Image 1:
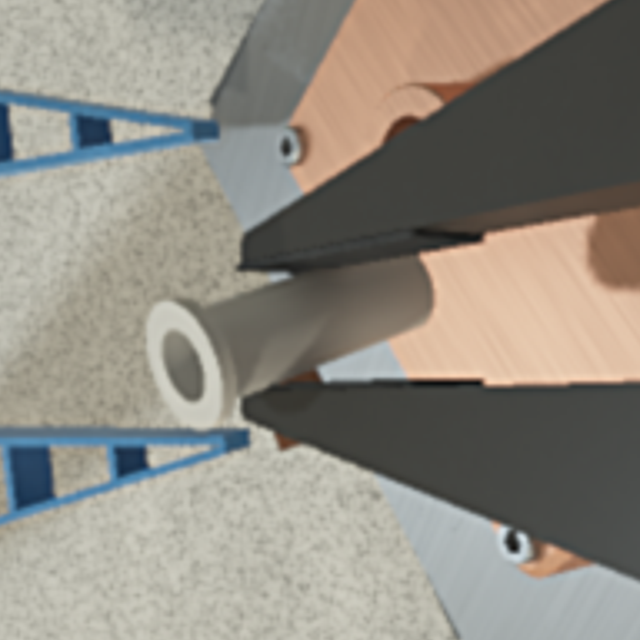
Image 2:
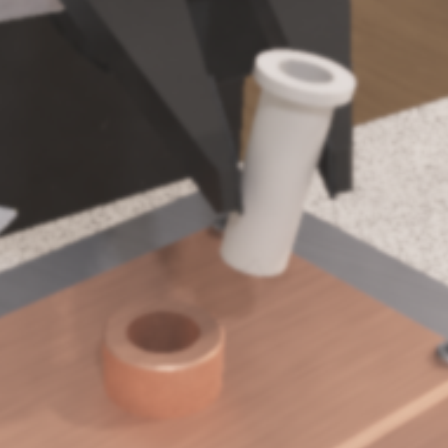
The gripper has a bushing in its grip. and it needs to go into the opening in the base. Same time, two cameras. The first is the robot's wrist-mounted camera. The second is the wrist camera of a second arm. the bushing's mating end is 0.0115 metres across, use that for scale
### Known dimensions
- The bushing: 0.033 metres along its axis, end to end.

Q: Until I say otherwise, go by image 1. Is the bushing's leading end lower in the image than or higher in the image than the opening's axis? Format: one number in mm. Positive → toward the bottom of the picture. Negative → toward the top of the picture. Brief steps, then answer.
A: Tip at (402, 286), opening at (408, 163)
Gap along the axis ≈ 9.2 mm
Pushed straight in, it lands at (459, 279)
Its miss has a component of 119.7 px toward the bottom of the picture
Scale that way ≈ 7.7 px/mm
Offset = 119.7 / 7.7 = 15.5 mm
Answer: +15.5
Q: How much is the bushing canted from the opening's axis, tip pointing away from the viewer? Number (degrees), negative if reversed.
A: +1
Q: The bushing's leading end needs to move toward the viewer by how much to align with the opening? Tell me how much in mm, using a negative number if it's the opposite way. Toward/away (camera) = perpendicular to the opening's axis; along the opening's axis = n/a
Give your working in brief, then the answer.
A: Image 1: tip at (402, 286), opening at (408, 163)
Image 2: tip at (253, 257), opening at (163, 331)
Let g be the gap along the axis, d the offset away from image 1's camera, and s the offset downward in image 1
s ≈ 15.5 mm
In image 1 it looks 1.1 mm out along the axis: 0.77 g + 0.63 d - 0.03 s = 1.1
In image 2 it looks 12.7 mm out along the axis: 0.82 g - 0.57 d + 0.01 s = 12.7
Solving: g = 9.2 mm, d = -8.8 mm
Answer: -8.8
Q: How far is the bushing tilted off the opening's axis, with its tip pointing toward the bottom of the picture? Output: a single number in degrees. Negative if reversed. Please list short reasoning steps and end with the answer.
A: Tip at (402, 286)
30 mm back along its center line: (205, 358)
If it were straight, that would be at (195, 309)
The difference has a component of 48.8 px toward the bottom of the picture
At about 8.61 px/mm, that's 48.8 / 8.61 = 5.7 mm
Its back end leans asin(5.7 / 30) = 11° that way, so its tip points toward the top of the picture
Answer: -11
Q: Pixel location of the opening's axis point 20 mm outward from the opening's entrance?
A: (282, 172)
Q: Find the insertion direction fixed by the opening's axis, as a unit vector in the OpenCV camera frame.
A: [0.89, -0.13, 0.43]
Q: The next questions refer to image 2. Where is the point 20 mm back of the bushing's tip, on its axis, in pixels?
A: (283, 150)
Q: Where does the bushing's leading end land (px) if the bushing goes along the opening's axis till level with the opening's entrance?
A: (250, 302)
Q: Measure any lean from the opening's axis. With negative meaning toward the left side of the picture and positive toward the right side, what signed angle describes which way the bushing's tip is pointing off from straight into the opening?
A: -11°
